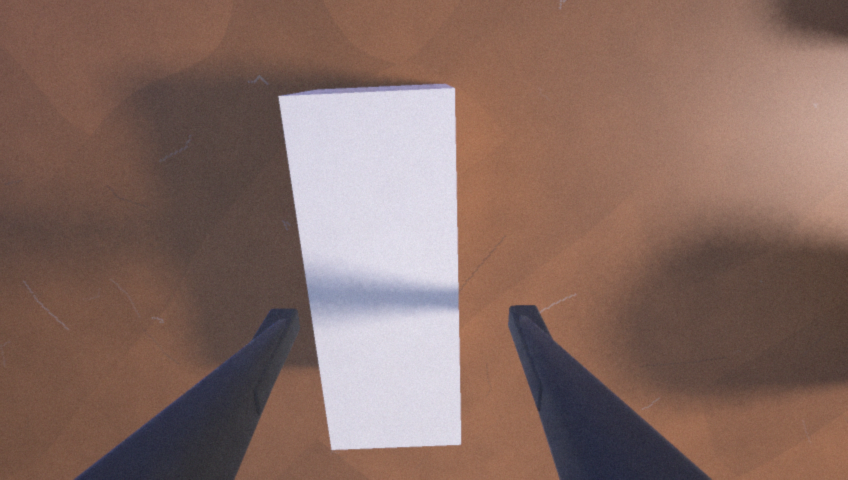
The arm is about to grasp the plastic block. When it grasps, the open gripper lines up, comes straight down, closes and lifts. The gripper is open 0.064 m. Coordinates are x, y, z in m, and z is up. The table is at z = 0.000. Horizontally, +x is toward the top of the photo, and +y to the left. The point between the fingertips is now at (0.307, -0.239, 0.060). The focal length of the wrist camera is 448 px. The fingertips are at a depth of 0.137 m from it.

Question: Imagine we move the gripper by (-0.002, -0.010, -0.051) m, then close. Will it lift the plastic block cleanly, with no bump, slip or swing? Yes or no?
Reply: No

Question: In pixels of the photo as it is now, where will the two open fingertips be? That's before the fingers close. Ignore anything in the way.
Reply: (354, 259) and (508, 257)

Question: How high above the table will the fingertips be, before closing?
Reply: 0.009 m

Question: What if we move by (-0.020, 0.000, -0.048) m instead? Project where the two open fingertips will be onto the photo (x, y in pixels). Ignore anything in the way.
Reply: (332, 302) and (483, 300)

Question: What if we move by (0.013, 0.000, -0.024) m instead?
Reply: (313, 252) and (497, 249)

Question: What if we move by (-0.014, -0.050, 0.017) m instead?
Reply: (468, 391) and (694, 388)

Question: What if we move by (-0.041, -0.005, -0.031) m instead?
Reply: (342, 367) and (501, 365)

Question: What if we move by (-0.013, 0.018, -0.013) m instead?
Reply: (260, 333) and (446, 330)

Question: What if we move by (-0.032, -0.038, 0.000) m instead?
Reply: (423, 401) and (616, 399)
